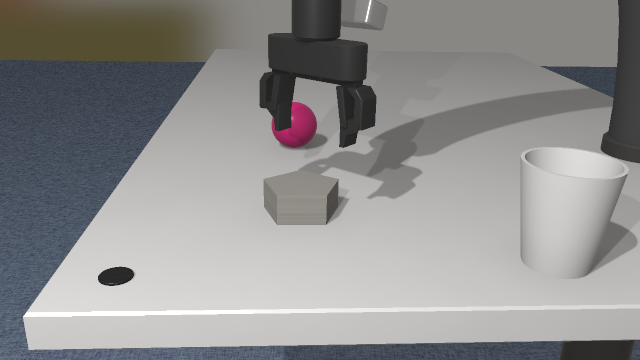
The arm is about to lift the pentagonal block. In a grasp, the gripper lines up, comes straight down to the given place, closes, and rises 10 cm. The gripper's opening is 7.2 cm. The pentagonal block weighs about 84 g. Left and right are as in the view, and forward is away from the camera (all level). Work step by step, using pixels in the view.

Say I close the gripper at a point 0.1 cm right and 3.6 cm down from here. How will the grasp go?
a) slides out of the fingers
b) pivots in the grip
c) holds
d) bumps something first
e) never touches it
Open fingertips: [286, 165] and [344, 182]
Their height above the table: 3.2 cm
Way in: clear.
Between the pads: nothing. They close 0.4 cm short of it.
Answer: e
